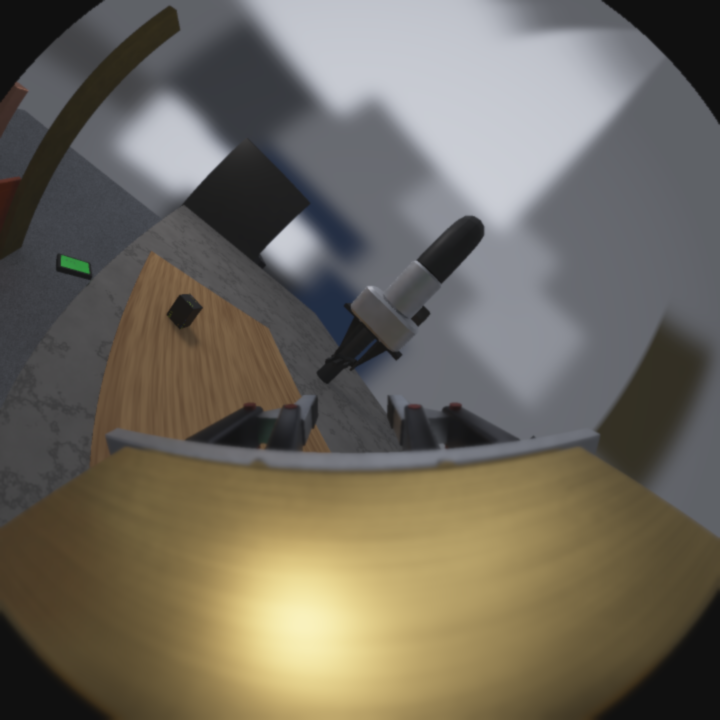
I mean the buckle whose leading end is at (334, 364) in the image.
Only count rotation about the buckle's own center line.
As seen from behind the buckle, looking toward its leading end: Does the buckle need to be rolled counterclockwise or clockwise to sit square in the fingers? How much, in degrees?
Counterclockwise, 31°

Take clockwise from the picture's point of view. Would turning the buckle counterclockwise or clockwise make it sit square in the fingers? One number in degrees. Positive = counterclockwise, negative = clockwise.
-31

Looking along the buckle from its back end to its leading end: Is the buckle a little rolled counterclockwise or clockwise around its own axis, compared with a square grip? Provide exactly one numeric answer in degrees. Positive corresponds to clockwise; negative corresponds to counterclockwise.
31

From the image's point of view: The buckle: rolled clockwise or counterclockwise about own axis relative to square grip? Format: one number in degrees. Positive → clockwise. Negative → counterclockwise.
-31
